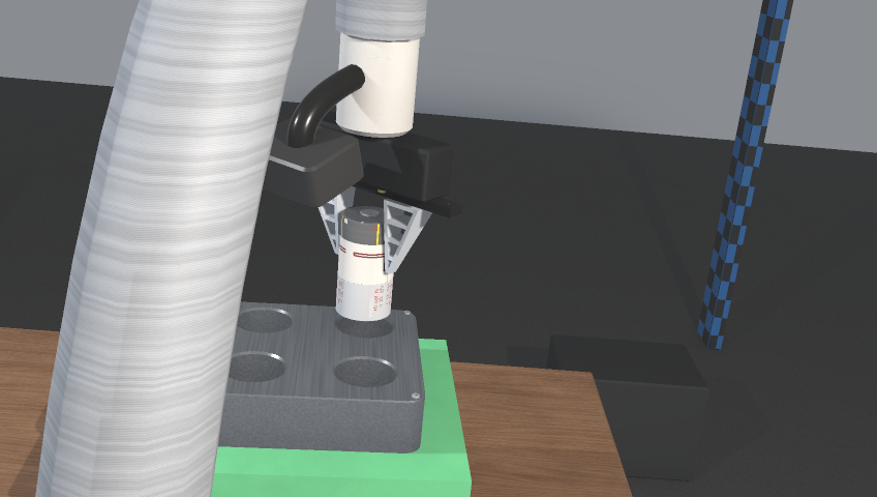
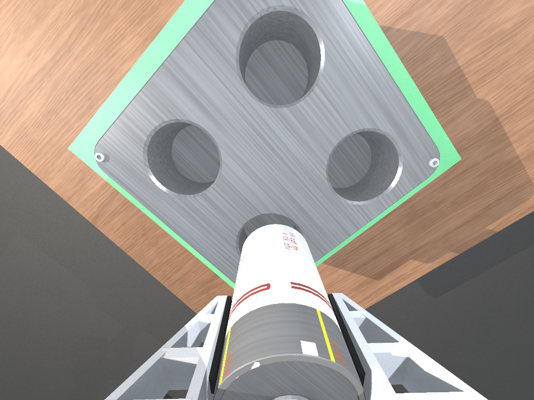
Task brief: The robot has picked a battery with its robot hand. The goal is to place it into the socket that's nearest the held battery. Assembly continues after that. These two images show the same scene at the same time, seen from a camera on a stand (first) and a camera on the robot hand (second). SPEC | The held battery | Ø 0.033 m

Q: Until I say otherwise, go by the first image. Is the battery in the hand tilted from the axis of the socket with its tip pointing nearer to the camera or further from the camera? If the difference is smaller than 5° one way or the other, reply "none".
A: none

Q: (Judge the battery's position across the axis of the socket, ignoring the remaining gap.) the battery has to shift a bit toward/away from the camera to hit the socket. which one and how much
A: toward, 1.7 mm

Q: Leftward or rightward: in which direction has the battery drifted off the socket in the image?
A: Leftward
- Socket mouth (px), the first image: (364, 324)
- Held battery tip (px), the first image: (363, 310)
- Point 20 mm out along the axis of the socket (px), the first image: (366, 294)
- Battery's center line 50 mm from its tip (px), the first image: (368, 232)
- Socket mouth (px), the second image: (270, 245)
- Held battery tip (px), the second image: (275, 254)
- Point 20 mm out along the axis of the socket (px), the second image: (271, 268)
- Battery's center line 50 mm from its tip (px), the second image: (284, 358)
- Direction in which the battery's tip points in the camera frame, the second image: [-0.01, -0.30, 0.95]
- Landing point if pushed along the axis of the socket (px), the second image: (274, 245)
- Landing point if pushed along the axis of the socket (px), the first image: (362, 323)
